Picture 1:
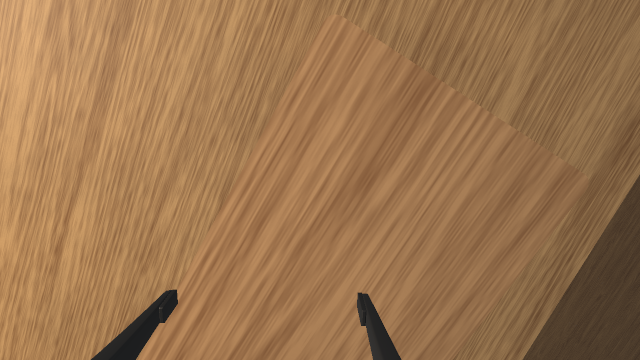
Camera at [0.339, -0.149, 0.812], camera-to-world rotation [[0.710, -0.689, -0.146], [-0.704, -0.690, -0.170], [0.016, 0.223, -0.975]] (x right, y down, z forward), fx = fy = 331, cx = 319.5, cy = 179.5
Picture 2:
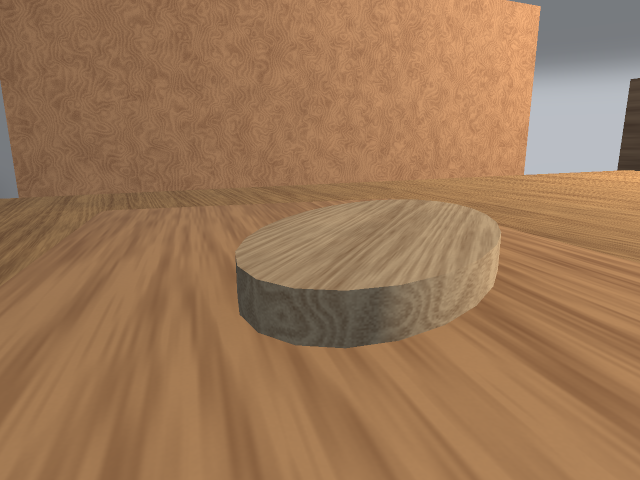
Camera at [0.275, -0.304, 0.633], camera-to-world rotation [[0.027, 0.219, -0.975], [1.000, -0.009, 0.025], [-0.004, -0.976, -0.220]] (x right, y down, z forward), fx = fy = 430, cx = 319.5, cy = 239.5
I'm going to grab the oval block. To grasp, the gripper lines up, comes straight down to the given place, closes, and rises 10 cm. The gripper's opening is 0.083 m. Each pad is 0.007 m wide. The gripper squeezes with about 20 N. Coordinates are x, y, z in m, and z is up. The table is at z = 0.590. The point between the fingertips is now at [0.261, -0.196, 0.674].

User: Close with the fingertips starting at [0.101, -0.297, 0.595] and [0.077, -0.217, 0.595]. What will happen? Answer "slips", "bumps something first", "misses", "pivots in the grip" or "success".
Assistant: bumps something first
